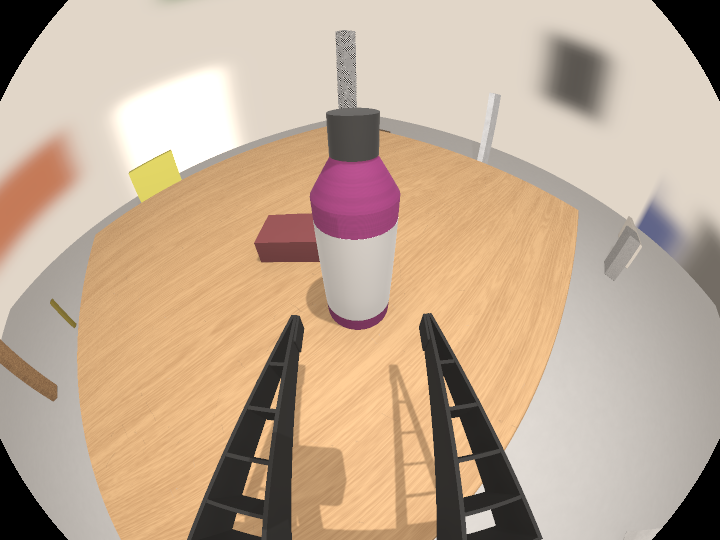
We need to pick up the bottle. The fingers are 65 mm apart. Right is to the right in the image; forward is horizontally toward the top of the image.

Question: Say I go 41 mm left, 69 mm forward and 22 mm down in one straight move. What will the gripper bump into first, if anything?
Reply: The bottle
